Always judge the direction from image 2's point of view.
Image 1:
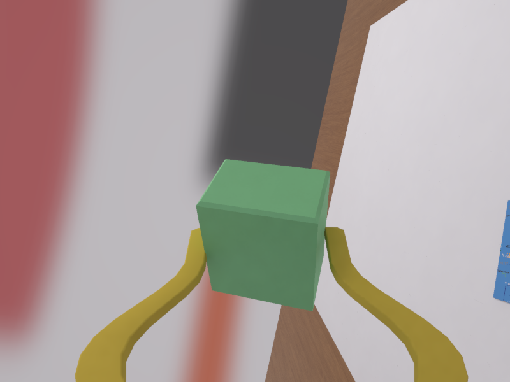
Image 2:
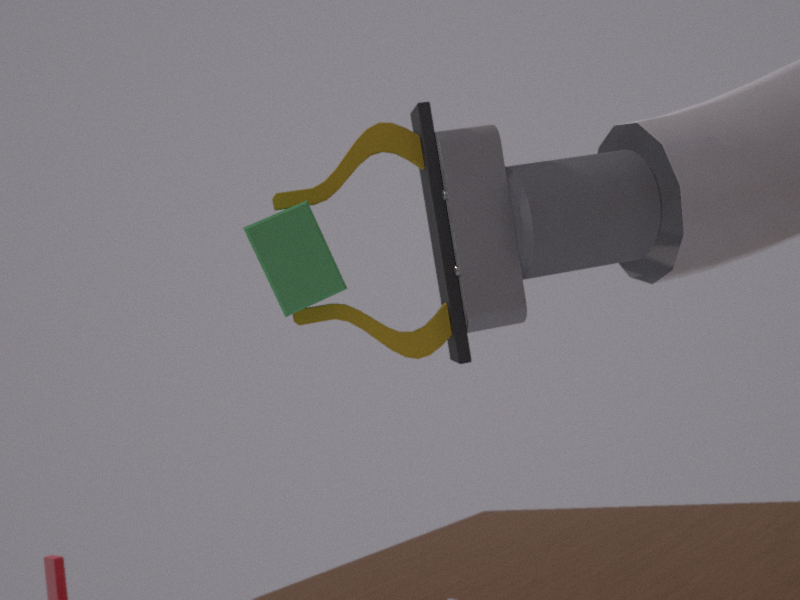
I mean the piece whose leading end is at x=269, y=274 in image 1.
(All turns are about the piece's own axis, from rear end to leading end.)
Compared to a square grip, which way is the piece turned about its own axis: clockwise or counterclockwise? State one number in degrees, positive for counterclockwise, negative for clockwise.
+15
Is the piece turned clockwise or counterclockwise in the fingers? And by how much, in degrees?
Counterclockwise, 15 degrees
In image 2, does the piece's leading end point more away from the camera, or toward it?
Toward
